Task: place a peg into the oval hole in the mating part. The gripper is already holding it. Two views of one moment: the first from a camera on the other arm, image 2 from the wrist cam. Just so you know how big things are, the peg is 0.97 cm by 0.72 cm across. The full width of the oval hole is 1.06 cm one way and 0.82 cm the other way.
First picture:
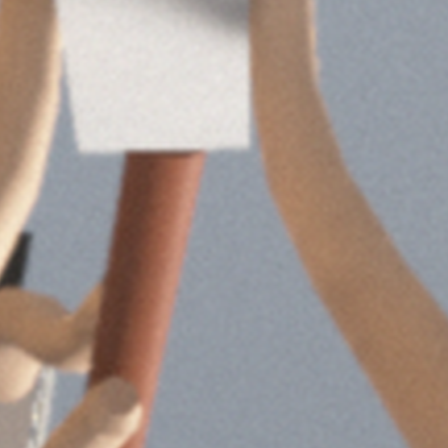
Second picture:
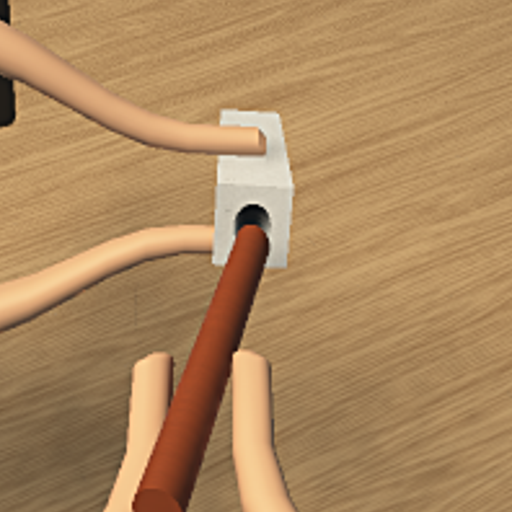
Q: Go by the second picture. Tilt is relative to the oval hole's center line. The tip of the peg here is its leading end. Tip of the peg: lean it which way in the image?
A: Left
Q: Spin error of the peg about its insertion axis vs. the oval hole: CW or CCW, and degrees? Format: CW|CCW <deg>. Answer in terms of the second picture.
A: CCW 7
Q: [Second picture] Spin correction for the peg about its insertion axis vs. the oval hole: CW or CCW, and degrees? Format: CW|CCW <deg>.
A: CW 7
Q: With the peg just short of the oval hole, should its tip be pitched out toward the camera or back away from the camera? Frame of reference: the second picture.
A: Back away from the camera
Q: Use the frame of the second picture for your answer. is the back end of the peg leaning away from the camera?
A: yes
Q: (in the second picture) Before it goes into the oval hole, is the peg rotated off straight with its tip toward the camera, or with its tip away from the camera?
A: It's rotated with its tip toward the camera.
